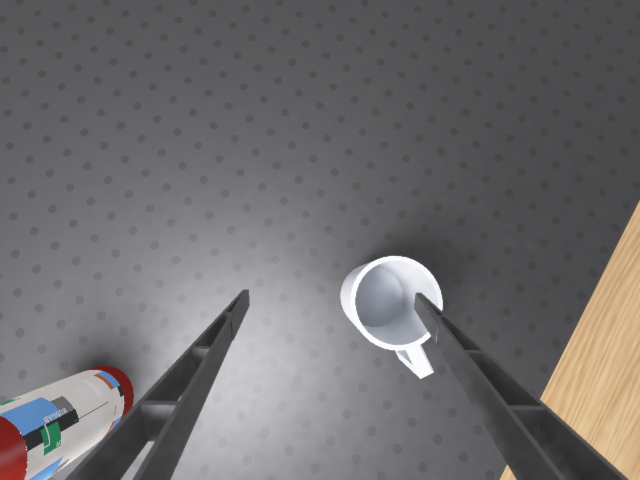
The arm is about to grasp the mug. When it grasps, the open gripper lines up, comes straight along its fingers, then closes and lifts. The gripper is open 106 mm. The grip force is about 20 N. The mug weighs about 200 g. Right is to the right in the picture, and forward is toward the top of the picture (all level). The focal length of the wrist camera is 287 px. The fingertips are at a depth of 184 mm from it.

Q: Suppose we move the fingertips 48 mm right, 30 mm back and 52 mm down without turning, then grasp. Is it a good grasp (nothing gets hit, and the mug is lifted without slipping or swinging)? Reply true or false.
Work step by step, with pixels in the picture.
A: Open fingertips: [322, 331] and [453, 333]
Their height above the table: 78 mm
Way in: clear.
The fingers overlap it by 18 mm from their tips.
Width at the pads: 54 mm
Once gripped, the pads press on it head-on.
Weight: about 200 g
Center of mass: [384, 304]
The pads can hold that.
Answer: true
